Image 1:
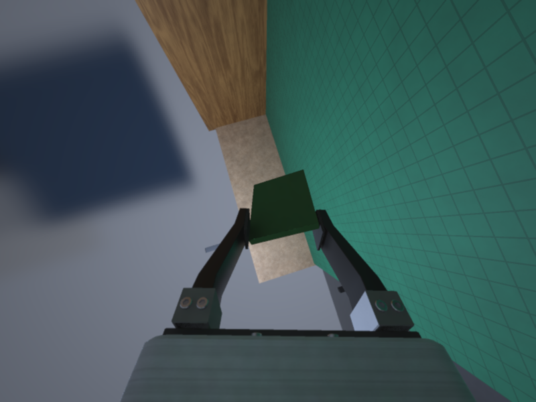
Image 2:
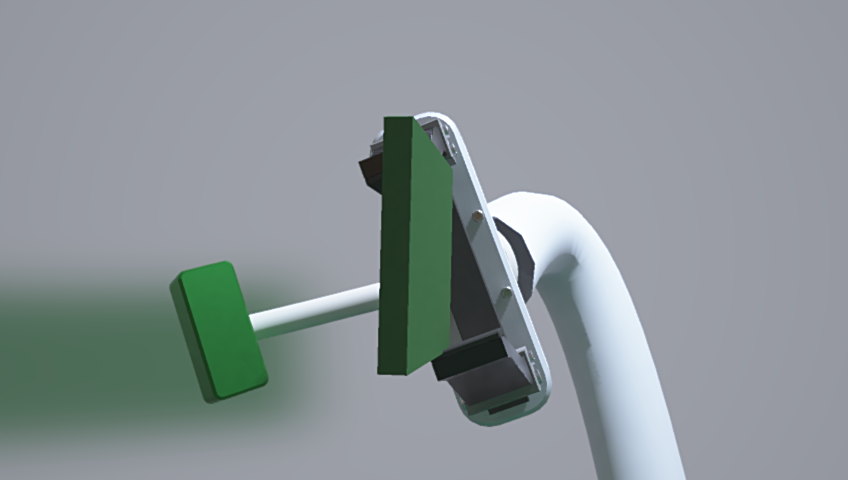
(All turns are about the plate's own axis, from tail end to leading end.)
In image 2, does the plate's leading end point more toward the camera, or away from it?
toward
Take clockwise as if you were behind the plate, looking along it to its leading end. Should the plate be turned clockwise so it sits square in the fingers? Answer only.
yes
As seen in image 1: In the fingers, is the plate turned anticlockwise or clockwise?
anticlockwise
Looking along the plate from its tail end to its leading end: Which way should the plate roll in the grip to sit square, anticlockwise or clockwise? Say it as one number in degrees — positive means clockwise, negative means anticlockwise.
+22
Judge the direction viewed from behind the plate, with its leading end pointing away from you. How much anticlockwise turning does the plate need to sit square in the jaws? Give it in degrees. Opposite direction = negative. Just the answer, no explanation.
-22
